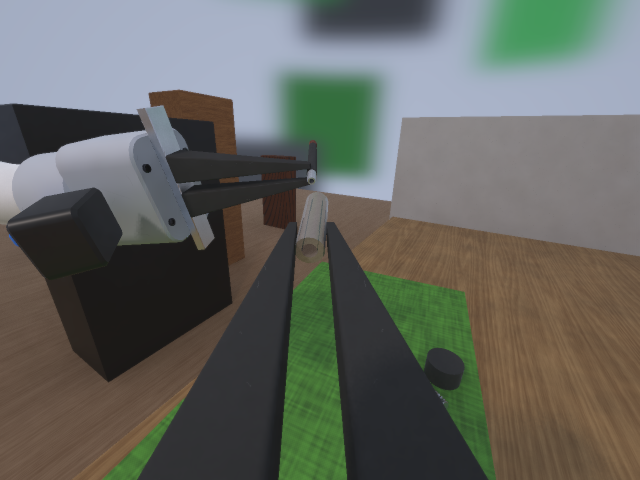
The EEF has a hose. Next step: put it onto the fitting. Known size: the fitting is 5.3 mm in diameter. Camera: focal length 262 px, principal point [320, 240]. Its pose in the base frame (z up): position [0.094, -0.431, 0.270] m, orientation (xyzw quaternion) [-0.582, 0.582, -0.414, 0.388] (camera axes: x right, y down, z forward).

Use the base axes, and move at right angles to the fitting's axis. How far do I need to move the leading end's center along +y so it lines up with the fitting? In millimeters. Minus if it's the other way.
3.0

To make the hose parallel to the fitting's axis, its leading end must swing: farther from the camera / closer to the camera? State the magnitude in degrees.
0°

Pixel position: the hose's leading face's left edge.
[306, 201]

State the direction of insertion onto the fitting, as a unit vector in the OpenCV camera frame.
[-0.01, -0.53, 0.85]

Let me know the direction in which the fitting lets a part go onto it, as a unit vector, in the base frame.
[0.98, 0.00, 0.19]

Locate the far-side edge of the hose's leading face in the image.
[317, 212]

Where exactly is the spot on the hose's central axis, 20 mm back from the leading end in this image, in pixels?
[314, 221]

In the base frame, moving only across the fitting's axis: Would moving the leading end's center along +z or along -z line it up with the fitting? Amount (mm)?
2.3 mm +z

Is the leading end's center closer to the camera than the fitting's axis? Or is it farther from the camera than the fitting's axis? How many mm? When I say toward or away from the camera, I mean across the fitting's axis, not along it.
2.3 mm farther

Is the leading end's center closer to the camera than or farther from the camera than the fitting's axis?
Farther

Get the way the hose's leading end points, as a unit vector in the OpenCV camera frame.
[0.06, -0.53, 0.85]

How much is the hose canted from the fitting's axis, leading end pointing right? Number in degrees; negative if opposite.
4

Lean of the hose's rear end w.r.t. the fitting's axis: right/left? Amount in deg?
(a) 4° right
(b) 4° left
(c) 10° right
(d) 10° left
b

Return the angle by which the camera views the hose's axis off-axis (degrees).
24

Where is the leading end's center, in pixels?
[317, 202]

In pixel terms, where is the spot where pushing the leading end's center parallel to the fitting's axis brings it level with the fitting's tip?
[316, 185]

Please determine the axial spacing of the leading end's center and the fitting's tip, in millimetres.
23.7

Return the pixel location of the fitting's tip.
[311, 181]

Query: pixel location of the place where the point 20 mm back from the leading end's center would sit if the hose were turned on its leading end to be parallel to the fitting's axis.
[317, 221]
